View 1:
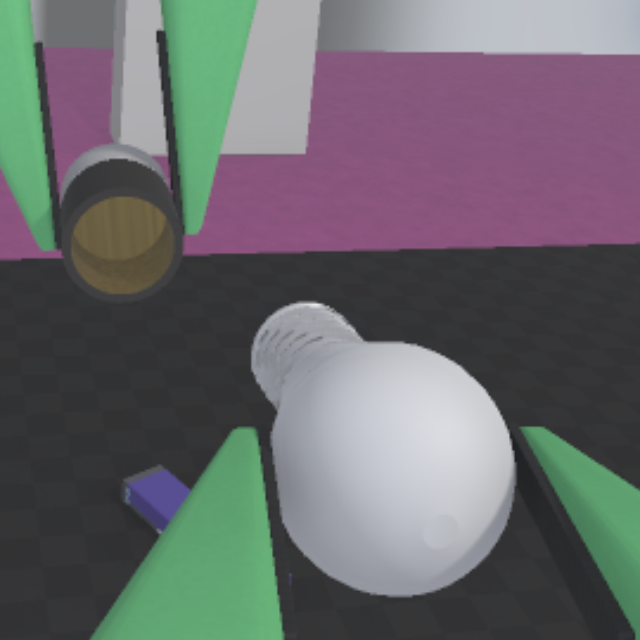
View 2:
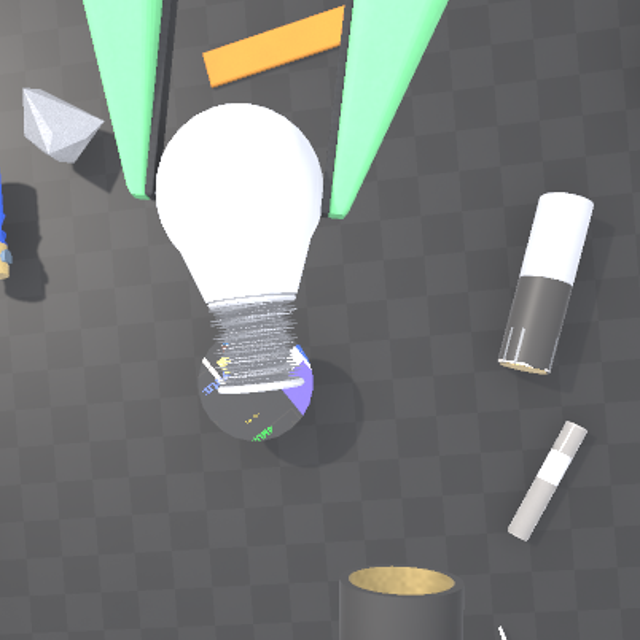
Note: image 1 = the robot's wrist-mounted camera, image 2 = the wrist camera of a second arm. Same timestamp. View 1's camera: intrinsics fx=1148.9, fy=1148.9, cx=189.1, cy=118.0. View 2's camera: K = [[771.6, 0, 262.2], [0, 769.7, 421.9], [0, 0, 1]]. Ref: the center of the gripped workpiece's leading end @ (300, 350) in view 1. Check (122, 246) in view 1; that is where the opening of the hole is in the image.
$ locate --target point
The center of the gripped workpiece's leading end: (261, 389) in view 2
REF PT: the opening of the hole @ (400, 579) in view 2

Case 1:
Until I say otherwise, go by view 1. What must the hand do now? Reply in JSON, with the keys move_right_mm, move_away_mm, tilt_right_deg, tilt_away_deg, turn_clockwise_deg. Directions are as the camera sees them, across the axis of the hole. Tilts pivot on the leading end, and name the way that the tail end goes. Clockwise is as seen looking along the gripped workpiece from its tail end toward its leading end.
{"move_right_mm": -19.1, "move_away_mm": -10.1, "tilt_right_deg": -6, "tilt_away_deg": 0, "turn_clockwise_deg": 0}
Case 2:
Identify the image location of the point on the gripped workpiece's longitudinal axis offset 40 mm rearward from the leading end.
(430, 518)
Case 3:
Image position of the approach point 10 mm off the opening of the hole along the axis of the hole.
(127, 271)
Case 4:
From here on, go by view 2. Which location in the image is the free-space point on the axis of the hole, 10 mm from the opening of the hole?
(401, 513)
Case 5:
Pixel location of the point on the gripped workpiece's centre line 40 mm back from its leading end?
(232, 123)
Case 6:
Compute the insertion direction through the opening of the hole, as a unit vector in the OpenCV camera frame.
[0.00, 1.00, 0.07]
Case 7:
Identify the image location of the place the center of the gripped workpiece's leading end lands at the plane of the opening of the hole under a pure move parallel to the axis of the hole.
(261, 569)
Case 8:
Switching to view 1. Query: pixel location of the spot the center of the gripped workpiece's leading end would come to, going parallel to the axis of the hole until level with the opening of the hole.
(262, 266)
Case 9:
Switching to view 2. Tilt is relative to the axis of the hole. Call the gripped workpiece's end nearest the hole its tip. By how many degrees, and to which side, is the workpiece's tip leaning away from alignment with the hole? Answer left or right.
6.1 degrees, right
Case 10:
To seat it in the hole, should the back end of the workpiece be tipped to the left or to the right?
right
